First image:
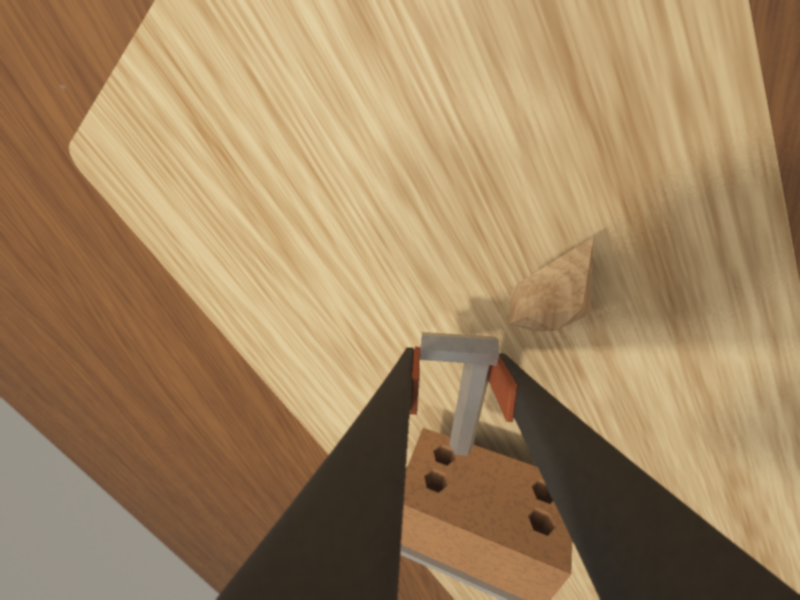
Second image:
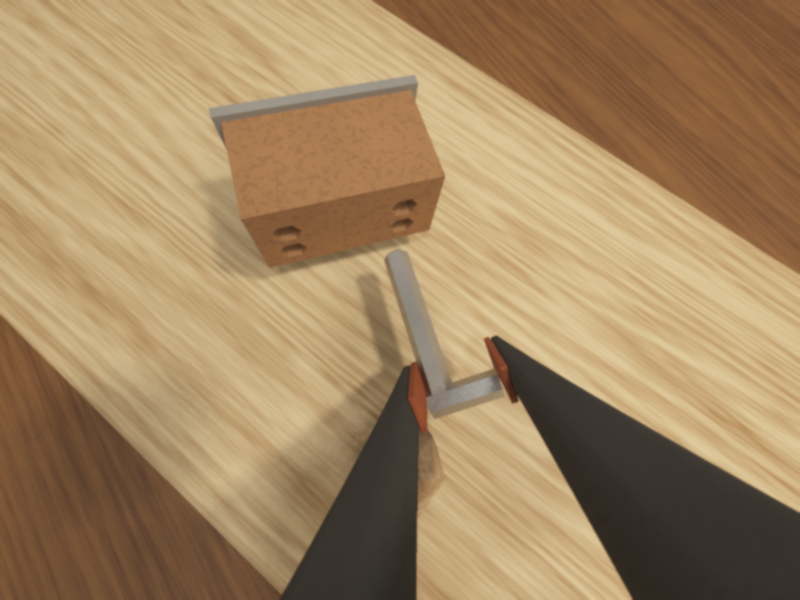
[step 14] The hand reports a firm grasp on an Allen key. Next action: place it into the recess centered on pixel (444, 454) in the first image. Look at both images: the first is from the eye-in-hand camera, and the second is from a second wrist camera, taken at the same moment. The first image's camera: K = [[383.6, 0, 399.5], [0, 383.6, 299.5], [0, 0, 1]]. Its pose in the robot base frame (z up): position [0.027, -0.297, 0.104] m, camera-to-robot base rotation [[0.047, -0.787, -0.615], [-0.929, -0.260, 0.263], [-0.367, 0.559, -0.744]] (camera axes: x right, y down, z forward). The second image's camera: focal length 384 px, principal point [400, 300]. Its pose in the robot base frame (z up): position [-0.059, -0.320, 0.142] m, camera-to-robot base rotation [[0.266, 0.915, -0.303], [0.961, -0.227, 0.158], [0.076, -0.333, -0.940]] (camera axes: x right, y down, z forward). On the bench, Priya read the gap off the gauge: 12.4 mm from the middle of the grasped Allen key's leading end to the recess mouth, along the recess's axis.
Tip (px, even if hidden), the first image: [460, 446]
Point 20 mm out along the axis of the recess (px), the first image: [448, 428]
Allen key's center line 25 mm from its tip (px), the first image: [468, 410]
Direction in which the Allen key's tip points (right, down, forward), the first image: [-0.02, 0.79, 0.61]
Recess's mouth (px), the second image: [401, 225]
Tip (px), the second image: [395, 254]
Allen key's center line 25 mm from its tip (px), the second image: [414, 313]
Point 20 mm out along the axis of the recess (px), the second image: [416, 269]
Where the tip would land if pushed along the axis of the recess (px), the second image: [386, 227]
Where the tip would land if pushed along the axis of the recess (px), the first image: [457, 462]
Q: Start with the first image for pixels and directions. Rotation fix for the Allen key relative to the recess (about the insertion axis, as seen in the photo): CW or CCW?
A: CW
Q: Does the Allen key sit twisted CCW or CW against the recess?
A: It sits twisted 17.2° CCW.
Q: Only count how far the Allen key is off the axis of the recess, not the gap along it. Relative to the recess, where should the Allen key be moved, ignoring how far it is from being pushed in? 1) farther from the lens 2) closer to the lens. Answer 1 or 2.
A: 1
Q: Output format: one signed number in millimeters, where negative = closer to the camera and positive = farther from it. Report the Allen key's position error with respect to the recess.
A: -1.9
